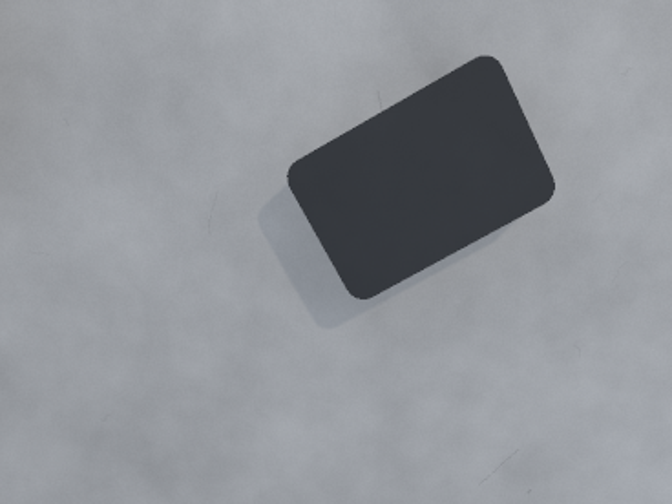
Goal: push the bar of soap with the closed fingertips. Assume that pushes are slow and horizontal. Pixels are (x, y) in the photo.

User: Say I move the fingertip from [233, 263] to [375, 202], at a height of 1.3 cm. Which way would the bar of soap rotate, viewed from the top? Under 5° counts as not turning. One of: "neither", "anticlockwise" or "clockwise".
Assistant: neither
